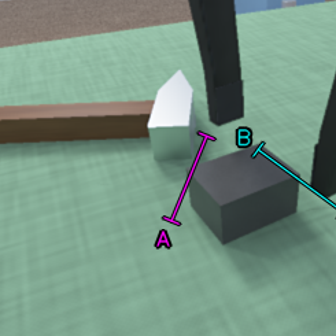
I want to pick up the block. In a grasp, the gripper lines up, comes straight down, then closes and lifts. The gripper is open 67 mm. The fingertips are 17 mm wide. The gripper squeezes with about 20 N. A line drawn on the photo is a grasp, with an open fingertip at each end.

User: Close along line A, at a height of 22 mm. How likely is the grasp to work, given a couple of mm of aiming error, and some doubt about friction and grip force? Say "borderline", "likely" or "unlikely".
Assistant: unlikely
